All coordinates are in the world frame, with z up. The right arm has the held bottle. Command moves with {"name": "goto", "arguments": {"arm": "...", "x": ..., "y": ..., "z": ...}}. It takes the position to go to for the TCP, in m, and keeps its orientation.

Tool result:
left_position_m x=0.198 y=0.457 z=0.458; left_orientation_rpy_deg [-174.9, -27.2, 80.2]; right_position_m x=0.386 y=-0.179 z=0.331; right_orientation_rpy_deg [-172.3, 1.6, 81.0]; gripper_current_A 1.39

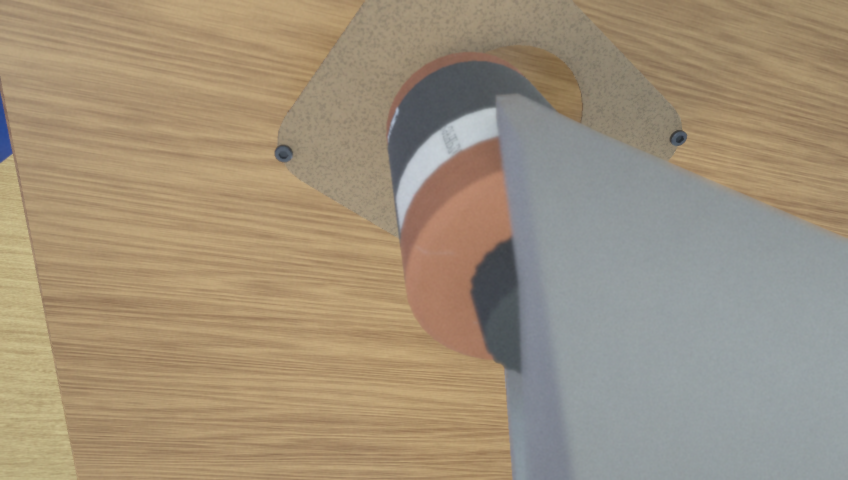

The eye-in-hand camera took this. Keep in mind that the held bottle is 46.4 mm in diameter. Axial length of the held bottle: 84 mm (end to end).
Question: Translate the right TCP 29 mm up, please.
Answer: {"name": "goto", "arguments": {"arm": "right", "x": 0.386, "y": -0.179, "z": 0.360}}
